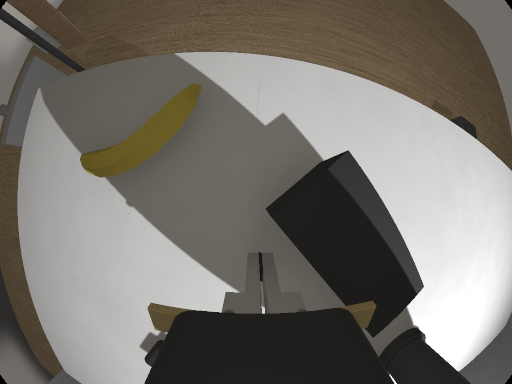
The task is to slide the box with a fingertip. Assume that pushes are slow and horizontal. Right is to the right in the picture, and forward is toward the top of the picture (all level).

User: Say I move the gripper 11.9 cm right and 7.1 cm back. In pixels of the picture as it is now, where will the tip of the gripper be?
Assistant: (367, 308)

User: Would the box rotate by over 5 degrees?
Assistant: Yes.

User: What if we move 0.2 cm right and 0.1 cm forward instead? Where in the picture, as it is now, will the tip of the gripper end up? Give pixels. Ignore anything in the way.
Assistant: (262, 257)

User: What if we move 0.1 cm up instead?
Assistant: (259, 258)

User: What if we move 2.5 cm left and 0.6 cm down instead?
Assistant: (232, 255)
